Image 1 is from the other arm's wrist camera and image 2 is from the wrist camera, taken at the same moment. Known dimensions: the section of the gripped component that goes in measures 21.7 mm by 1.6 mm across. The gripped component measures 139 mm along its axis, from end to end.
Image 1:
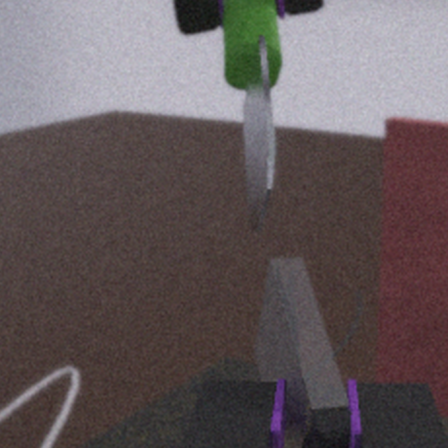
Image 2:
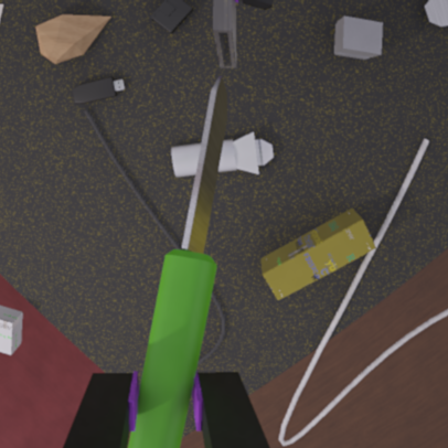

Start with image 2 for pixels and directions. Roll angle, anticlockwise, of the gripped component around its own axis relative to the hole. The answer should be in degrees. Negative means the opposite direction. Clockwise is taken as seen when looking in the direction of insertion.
4

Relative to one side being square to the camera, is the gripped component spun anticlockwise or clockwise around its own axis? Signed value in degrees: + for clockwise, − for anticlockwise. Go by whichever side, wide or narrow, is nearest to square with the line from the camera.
-13

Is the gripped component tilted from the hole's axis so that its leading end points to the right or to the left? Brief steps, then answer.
Leading end at (223, 85)
50 mm back along its center line: (195, 238)
If it were straight, that would be at (218, 241)
The difference has a component of 23.2 px to the left
At about 3.45 px/mm, that's 23.2 / 3.45 = 6.7 mm
Its tail end leans asin(6.7 / 50) = 8° that way, so its leading end points to the right
Answer: right

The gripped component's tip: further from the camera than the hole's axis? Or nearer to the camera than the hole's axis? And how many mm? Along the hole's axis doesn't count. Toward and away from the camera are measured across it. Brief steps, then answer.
Image 2: leading end at (223, 85), hole at (225, 50)
Image 1: leading end at (263, 211), hole at (276, 305)
Let g be the gap along the axis, d the offset away from image 2's camera, and s the offset to the right in image 2
s ≈ -0.6 mm
In image 2 it looks 11.2 mm out along the axis: 0.85 g + 0.53 d = 11.2
In image 1 it looks 18.9 mm out along the axis: 0.76 g - 0.63 d + 0.14 s = 18.9
Solving: g = 18.2 mm, d = -8.1 mm
Answer: nearer, 8.1 mm

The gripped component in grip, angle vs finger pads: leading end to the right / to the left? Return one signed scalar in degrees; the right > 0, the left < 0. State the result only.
12

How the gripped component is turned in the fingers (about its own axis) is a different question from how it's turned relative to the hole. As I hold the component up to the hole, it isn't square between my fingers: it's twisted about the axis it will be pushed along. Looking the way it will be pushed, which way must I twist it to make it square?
Clockwise

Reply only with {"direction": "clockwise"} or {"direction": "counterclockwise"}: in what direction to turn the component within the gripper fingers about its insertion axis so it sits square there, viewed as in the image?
{"direction": "clockwise"}

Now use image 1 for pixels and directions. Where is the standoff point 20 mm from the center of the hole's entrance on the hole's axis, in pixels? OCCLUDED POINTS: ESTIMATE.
(257, 235)

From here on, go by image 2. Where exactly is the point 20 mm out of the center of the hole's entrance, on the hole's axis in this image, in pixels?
(225, 100)

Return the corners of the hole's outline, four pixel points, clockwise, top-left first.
(218, 32), (227, 32), (231, 66), (224, 66)

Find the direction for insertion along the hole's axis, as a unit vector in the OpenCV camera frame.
[0.06, -1.00, 0.01]

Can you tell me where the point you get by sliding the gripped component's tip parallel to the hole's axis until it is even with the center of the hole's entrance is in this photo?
(223, 37)

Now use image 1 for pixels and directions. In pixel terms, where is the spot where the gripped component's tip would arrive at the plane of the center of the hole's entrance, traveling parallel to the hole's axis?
(282, 275)

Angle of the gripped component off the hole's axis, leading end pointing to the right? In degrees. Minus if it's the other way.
-7

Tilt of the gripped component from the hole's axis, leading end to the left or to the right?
left

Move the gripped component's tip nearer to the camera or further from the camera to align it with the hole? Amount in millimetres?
further, 7.7 mm

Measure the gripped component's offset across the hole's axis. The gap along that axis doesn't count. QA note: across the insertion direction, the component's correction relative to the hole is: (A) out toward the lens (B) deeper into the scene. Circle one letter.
B
